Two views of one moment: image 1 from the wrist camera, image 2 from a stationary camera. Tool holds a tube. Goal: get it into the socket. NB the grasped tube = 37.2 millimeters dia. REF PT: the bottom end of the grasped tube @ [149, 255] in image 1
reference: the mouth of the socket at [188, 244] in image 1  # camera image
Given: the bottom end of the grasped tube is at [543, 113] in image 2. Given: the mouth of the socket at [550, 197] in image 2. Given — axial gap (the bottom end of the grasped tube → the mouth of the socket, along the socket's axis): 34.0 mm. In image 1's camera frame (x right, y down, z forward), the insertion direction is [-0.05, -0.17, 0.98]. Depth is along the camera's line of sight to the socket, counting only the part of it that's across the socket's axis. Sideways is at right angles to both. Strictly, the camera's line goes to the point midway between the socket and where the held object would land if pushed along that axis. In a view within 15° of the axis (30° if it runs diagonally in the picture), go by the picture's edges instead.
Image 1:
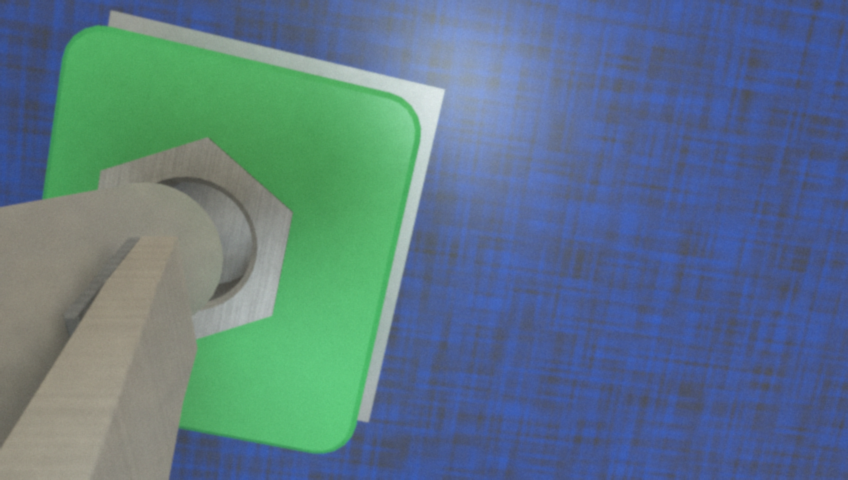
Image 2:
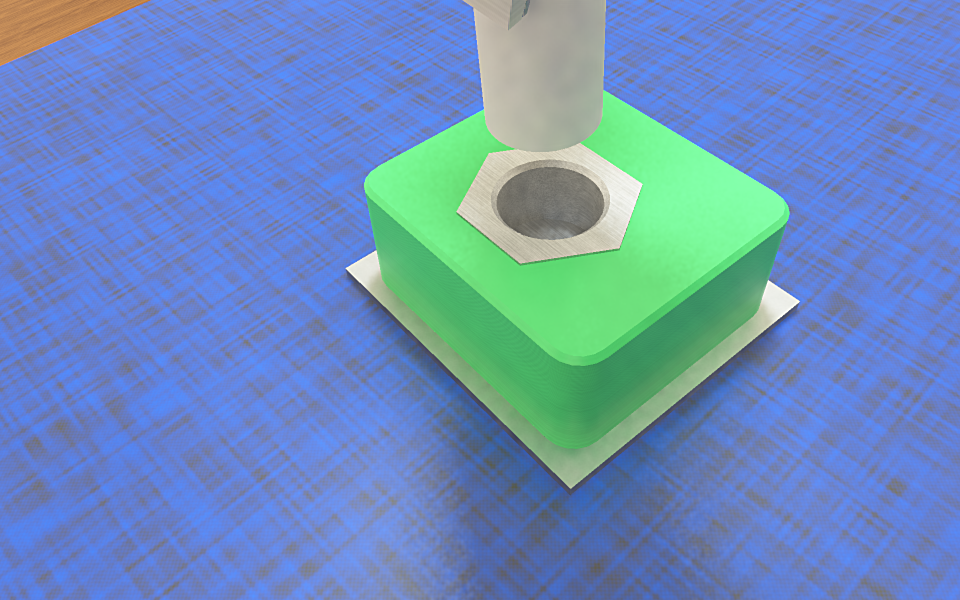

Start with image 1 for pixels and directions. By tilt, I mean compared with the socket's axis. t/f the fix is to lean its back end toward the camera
true

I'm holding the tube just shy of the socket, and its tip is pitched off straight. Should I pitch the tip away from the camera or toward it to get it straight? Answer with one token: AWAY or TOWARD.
AWAY

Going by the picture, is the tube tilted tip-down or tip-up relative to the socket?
tip-down
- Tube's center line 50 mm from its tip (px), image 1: [43, 304]
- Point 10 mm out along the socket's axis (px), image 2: [550, 175]
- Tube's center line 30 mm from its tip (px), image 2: [540, 29]
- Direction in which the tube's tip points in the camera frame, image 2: [0.09, 0.63, 0.77]
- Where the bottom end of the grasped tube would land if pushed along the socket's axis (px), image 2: [541, 194]
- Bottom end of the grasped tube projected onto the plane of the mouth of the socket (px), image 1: [187, 233]

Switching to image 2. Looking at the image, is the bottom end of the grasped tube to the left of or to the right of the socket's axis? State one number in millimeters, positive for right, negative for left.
-3

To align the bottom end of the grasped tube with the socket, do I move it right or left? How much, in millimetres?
Right, 3 mm
